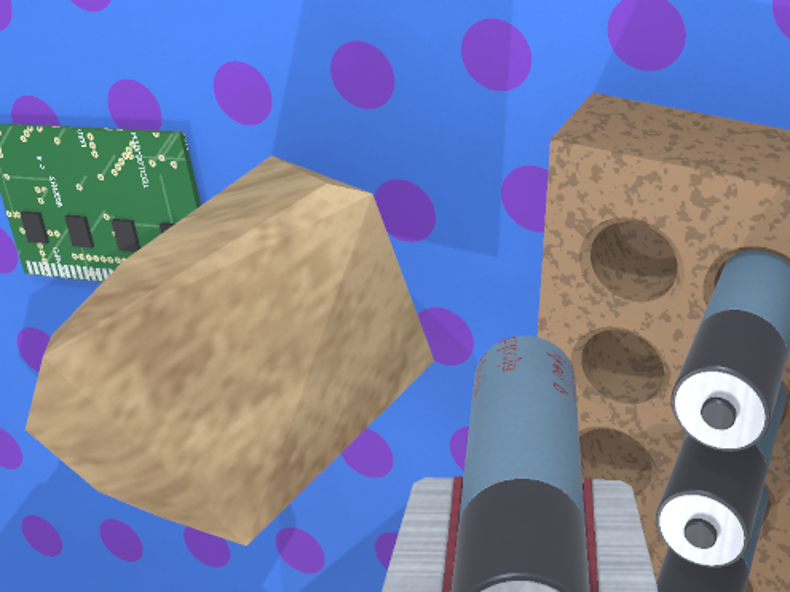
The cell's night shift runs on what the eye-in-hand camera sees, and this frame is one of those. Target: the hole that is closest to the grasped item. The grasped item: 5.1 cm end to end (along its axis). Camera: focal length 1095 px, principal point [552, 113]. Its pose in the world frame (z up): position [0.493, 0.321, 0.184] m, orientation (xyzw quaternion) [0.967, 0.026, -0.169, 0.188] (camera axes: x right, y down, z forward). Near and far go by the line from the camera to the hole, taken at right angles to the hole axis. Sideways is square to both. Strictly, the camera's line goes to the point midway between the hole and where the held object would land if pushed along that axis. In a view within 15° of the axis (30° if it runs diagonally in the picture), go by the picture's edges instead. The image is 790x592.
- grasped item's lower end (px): [524, 380]
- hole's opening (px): [630, 266]
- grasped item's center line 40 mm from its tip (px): [521, 569]
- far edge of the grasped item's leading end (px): [504, 420]
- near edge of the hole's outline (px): [651, 233]
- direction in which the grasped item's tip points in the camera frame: [-0.01, -0.27, 0.96]
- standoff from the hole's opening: 40.1 mm
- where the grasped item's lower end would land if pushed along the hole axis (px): [607, 248]

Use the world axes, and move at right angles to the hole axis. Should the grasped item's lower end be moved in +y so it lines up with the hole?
no

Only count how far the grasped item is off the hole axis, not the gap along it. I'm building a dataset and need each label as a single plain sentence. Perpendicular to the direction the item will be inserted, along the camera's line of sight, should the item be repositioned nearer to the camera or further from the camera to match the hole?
It should be repositioned further from the camera.

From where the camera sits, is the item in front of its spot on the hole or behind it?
in front

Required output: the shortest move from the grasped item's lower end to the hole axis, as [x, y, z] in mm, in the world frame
[4.2, -2.8, 0.0]

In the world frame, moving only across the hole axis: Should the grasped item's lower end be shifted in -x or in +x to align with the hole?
+x

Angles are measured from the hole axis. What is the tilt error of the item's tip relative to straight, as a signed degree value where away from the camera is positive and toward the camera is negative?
+15.2°

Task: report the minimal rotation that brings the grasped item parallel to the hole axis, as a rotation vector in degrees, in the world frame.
[6, -20, 0]

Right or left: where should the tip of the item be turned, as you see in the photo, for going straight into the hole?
right

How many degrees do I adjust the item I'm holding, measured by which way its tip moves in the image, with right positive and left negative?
15.3°
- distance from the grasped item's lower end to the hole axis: 5.0 mm
